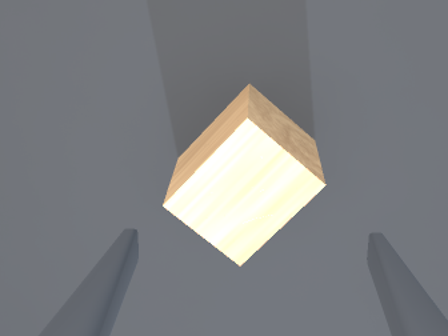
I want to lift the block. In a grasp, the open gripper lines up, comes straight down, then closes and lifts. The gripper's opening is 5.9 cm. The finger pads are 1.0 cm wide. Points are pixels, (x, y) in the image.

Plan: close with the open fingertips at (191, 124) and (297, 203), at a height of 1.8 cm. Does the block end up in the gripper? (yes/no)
yes
